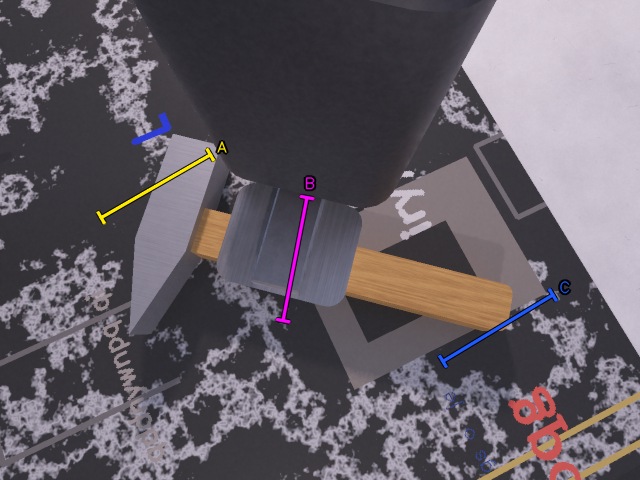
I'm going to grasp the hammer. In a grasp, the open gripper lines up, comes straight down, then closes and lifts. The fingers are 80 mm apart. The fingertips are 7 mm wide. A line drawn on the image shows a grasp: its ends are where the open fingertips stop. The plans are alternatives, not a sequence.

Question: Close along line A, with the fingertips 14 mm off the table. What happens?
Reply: A finger hits the hammer on the way in.

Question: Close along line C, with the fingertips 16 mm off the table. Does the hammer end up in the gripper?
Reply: No
